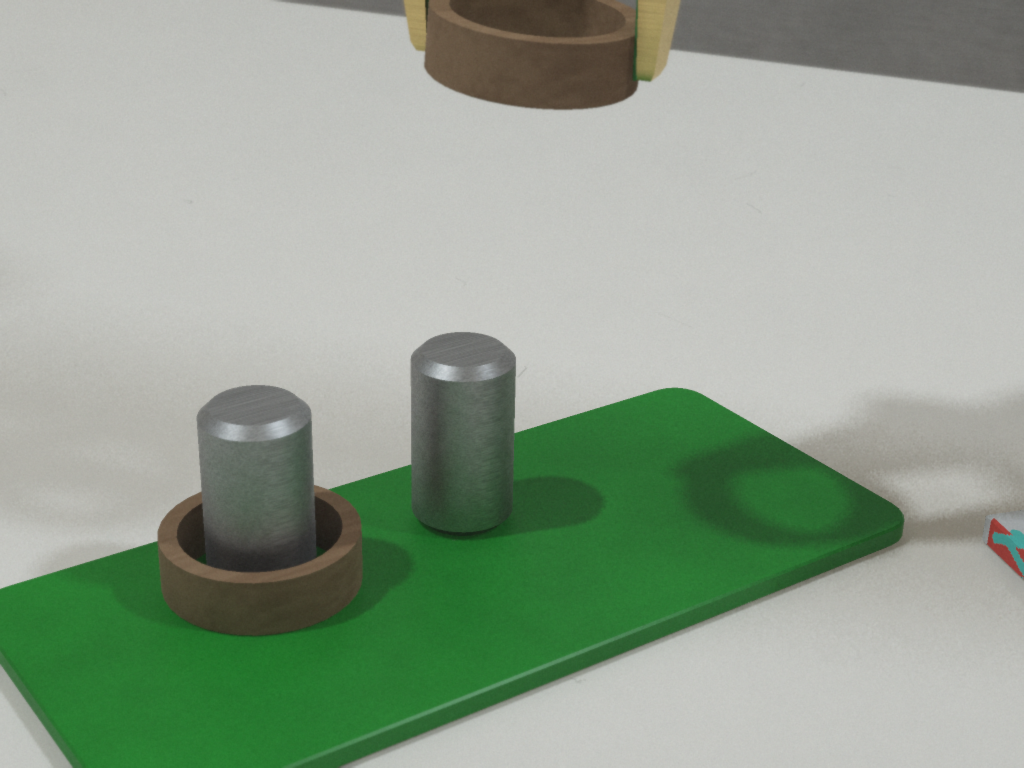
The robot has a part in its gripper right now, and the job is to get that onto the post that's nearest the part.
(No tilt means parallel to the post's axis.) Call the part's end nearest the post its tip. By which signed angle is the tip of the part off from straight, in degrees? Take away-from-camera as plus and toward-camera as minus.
+1.7°

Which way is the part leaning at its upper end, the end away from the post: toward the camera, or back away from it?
Toward the camera

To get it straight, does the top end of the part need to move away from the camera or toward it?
Away

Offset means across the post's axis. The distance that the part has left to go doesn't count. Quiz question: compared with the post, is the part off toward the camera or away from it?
Toward it

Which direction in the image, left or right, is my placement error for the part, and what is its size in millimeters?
Right, 11.0 mm

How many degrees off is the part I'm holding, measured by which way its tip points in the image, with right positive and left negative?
-4.4°

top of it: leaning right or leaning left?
right
